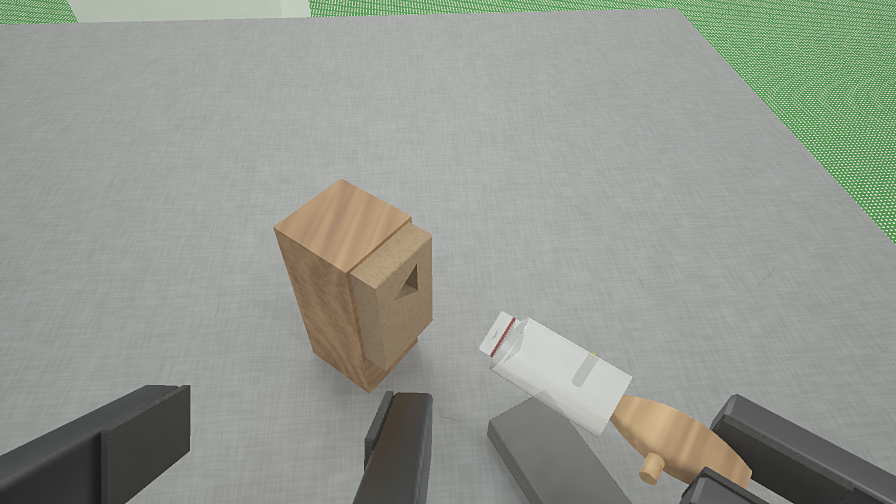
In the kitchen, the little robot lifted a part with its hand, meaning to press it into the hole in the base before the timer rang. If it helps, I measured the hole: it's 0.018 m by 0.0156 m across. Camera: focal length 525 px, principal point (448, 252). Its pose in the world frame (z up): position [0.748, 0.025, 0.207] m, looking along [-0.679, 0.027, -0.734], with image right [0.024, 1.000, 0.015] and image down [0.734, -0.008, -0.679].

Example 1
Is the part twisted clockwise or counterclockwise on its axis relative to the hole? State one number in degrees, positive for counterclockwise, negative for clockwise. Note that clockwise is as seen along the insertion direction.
-3
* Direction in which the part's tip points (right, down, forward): [-0.80, -0.44, 0.39]
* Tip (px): (492, 332)
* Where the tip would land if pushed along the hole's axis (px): (413, 284)
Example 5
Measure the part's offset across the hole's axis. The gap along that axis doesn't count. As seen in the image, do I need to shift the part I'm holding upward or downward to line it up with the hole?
downward
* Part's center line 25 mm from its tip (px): (548, 365)
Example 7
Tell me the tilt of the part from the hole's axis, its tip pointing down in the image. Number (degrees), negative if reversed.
0
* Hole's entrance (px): (409, 285)
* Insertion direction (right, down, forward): [-0.80, -0.44, 0.39]
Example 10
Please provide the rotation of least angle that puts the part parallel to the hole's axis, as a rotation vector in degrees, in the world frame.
[0, 0, 0]
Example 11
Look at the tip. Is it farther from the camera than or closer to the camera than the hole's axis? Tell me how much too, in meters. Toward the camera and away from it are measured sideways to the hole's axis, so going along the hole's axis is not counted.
0.0027 m farther
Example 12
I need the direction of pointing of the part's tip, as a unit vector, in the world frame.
[-0.61, -0.79, 0.00]
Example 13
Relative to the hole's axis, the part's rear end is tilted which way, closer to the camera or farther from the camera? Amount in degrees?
0 degrees
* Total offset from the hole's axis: 0.0029 m
